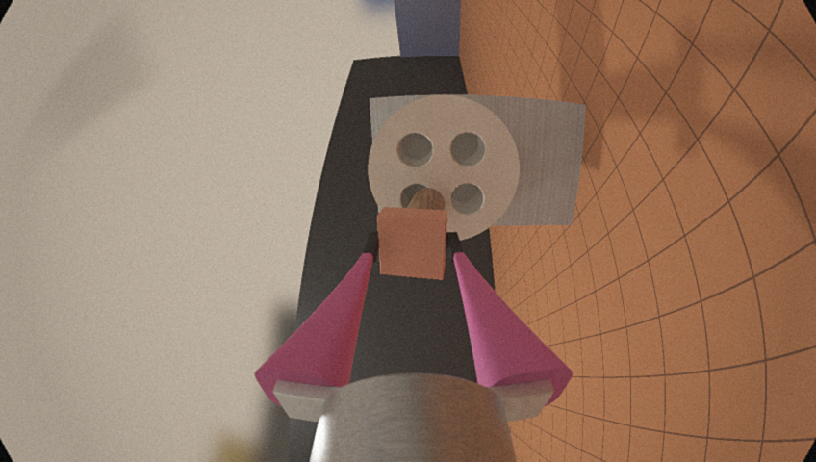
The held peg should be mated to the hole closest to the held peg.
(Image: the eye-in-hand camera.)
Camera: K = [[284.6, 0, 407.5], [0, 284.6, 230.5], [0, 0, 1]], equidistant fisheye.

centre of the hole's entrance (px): (417, 200)
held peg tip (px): (428, 203)
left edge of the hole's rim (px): (400, 199)
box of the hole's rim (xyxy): [400, 184, 433, 215]
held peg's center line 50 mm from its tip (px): (420, 224)
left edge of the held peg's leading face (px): (412, 202)
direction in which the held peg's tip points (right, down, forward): [0.19, -0.40, 0.90]
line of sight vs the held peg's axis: 20°
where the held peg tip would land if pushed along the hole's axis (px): (428, 202)
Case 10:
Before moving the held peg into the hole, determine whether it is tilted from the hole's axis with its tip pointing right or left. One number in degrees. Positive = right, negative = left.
+7
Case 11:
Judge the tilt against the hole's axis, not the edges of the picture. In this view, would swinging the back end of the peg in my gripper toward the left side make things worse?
Yes
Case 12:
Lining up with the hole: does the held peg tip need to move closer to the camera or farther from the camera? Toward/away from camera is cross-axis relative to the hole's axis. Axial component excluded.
closer
